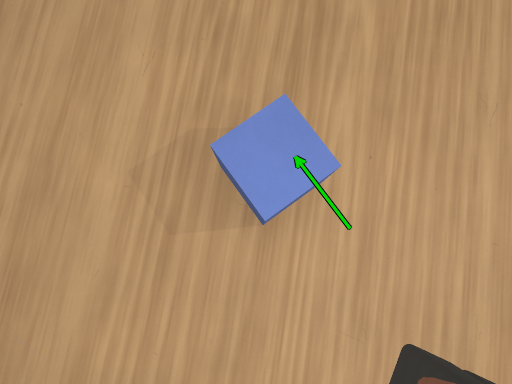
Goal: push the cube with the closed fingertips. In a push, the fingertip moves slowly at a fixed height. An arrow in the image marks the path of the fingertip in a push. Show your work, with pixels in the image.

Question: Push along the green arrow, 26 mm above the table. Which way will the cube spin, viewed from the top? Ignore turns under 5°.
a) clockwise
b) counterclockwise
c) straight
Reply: Center of mass: (272, 166)
Path: (349, 227) to (296, 157)
Looking along the push, its line passes 13 mm right of the center of mass.
Pushing on the right turns it counterclockwise.
Answer: b
